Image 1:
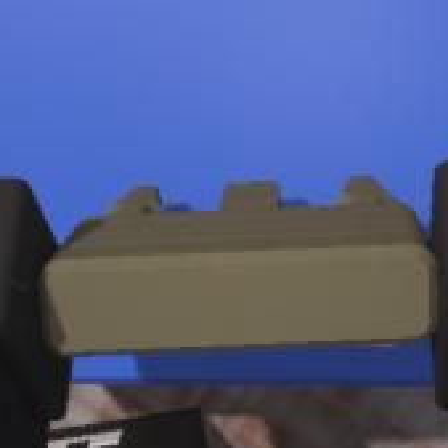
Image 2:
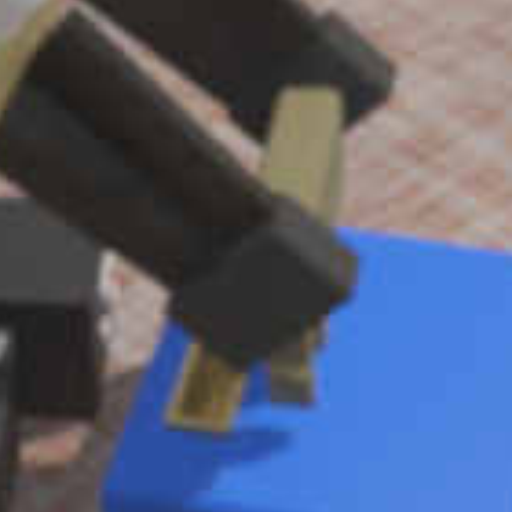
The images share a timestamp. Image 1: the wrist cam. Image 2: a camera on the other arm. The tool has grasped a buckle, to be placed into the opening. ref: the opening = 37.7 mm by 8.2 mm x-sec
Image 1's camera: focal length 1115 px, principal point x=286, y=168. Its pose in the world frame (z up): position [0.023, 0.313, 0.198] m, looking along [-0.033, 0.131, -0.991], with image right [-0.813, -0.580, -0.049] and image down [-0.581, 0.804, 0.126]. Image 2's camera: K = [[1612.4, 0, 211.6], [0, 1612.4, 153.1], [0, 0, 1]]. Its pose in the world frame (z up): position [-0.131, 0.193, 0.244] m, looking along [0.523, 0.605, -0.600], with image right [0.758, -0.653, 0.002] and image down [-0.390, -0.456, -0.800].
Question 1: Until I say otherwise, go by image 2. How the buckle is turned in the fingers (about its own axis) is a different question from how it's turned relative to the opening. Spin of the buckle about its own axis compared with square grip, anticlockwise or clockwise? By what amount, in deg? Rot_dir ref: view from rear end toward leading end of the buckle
clockwise, 0.1°

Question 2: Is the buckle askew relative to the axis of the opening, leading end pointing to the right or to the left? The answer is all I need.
right

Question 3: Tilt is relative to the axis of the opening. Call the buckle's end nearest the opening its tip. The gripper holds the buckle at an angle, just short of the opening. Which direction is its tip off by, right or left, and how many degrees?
Right, 5.1 degrees

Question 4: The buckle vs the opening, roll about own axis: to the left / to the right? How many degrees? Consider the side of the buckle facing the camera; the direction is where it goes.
right, 2.1°

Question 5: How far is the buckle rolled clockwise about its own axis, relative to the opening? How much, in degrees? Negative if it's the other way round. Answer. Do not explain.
-2.1

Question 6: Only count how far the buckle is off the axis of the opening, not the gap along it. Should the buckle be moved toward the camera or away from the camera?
away from the camera

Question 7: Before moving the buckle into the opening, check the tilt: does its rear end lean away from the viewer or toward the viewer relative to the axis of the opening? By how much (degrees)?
toward, 1.2°
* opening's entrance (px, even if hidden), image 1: x=256, y=305
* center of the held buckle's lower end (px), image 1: x=254, y=208
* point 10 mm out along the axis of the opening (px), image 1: x=250, y=324
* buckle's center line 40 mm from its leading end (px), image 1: x=238, y=302
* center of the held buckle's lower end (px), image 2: x=306, y=338
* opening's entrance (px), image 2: x=223, y=345
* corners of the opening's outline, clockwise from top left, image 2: x=224, y=274, x=266, y=281, x=221, y=423, x=175, y=415
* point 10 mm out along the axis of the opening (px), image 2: x=223, y=304
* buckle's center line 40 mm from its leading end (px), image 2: x=293, y=161
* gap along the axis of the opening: 5.3 mm
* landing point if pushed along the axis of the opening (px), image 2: x=304, y=360
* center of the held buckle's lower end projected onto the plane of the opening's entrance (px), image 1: x=256, y=202

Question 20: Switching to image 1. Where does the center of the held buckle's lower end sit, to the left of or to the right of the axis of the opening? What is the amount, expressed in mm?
right, 0.1 mm

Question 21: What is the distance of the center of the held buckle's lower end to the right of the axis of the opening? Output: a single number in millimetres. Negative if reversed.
+0.1
